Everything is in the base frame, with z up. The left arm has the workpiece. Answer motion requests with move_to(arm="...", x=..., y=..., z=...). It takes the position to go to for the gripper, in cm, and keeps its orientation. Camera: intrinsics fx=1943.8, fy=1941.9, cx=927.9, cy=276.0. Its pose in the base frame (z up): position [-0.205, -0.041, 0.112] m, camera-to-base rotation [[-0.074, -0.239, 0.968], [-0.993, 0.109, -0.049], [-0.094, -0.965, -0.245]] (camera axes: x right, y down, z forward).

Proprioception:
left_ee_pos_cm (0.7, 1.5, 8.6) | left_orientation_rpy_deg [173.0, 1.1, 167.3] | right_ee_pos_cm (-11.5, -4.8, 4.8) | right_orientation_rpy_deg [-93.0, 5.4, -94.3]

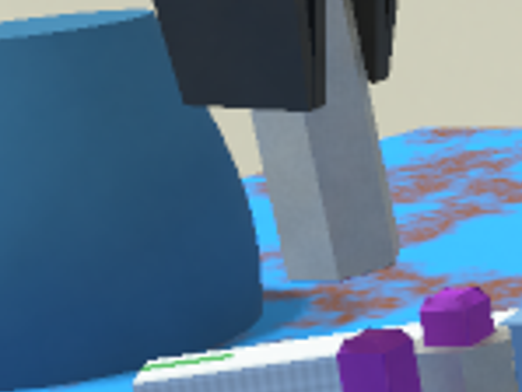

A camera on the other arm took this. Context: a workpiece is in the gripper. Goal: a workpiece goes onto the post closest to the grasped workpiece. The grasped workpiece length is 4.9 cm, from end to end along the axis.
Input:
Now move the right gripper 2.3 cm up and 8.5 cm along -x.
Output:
move_to(arm="right", x=-20.0, y=-4.8, z=7.1)
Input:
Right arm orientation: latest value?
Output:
[-93.0, 5.4, -94.3]
